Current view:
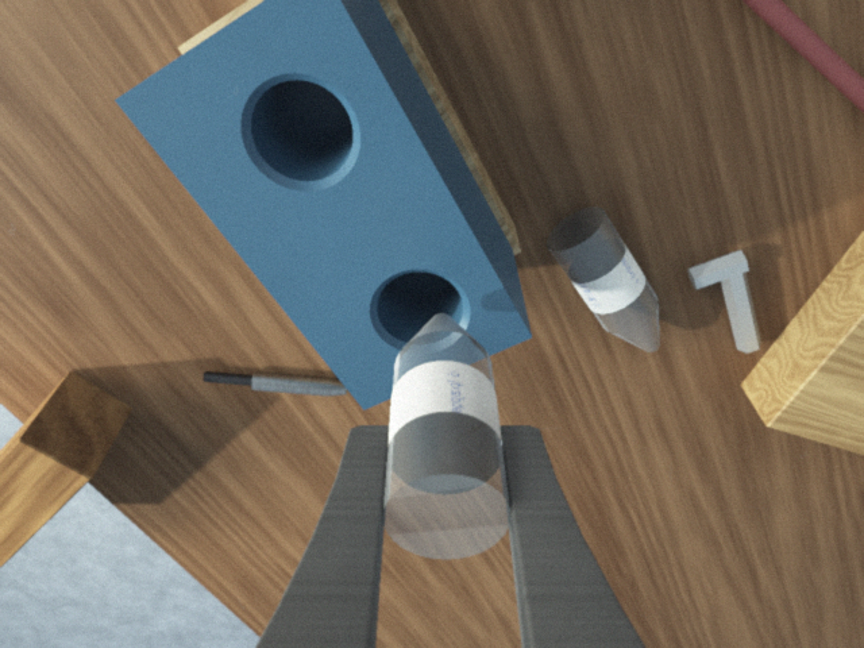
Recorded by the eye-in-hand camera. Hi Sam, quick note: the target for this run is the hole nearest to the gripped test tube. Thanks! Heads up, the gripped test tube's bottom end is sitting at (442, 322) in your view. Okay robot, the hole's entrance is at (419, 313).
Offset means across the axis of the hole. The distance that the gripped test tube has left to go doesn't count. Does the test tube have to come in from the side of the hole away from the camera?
No

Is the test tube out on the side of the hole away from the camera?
No

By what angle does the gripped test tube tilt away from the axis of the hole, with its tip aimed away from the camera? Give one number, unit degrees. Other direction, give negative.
0

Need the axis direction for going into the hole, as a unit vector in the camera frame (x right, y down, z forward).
[0.00, -0.56, 0.83]

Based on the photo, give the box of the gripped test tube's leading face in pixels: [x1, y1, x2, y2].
[431, 313, 453, 331]

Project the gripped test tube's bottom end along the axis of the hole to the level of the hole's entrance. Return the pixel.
(441, 308)

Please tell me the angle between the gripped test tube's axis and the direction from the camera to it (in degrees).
34

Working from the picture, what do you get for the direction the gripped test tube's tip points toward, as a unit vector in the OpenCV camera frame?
[0.00, -0.56, 0.83]

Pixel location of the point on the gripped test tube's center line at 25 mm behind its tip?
(443, 394)

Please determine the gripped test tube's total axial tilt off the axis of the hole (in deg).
0
